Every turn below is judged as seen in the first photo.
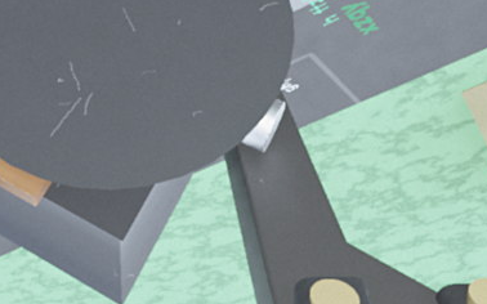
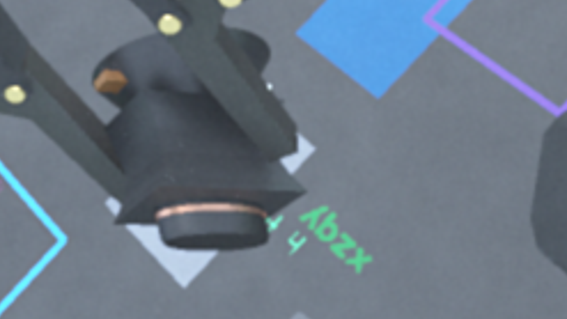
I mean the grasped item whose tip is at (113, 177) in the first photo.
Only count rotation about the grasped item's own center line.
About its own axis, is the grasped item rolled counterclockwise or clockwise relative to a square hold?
clockwise
